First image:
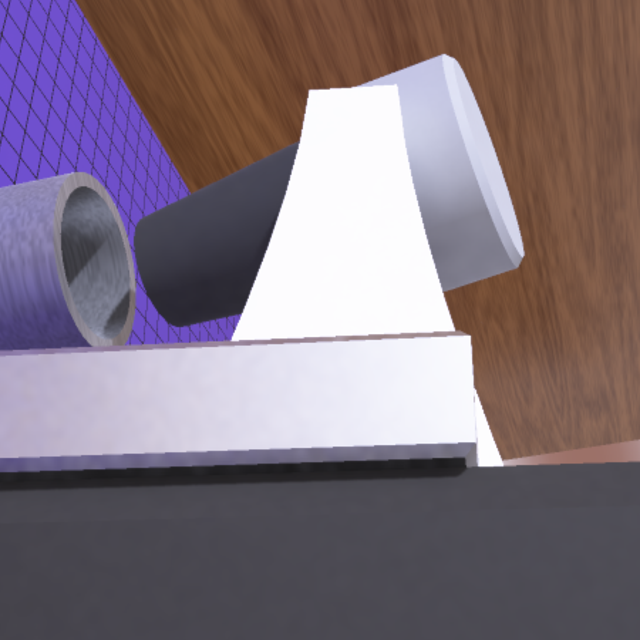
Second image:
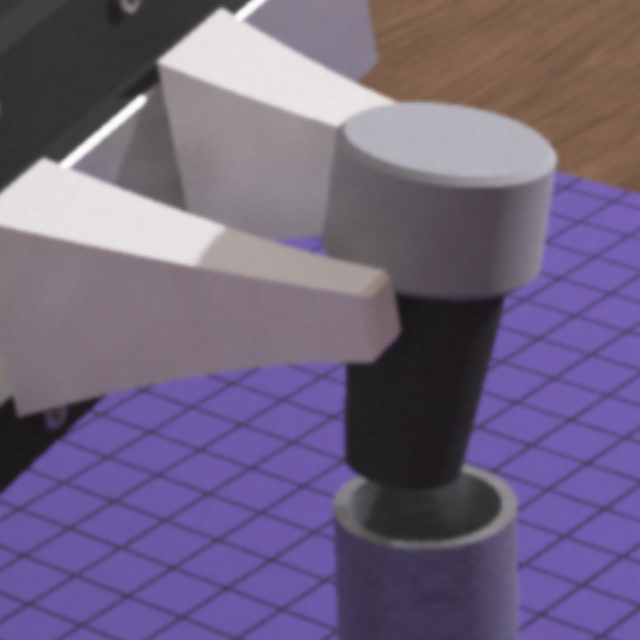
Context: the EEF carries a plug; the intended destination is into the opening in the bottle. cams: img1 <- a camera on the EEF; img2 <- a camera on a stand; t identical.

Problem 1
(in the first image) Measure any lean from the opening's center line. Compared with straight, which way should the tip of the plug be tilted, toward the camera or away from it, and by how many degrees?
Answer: Toward the camera, 3°

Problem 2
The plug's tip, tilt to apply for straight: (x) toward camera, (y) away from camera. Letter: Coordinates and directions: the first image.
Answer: x

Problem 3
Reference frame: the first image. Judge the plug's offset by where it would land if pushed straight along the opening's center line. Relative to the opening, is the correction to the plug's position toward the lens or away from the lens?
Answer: Toward the lens

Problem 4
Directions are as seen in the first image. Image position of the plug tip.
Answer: [164, 271]

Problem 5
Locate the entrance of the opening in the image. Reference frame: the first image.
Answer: [97, 262]

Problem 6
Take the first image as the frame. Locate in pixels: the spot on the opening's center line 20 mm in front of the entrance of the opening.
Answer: [245, 234]

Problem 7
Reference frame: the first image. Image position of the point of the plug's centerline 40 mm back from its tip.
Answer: [452, 170]

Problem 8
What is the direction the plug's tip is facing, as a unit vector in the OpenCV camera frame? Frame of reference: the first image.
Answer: [-0.93, 0.32, 0.20]

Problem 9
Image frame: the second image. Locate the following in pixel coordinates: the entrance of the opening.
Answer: [424, 504]

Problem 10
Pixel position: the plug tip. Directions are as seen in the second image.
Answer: [402, 463]

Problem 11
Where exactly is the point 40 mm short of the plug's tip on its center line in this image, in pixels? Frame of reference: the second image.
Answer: [441, 174]

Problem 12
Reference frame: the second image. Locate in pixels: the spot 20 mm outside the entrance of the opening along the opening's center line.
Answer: [422, 367]

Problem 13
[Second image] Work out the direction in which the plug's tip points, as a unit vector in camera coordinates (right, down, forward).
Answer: [-0.08, 0.91, 0.41]

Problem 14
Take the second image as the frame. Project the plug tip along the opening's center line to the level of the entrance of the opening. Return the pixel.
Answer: [403, 515]

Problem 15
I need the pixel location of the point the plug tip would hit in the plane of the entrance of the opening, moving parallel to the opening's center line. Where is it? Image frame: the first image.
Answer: [110, 281]

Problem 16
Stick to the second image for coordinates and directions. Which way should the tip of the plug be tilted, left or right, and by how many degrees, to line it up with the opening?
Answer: Right, 8 degrees

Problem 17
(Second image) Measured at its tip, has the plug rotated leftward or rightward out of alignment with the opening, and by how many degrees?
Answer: Leftward, 8°
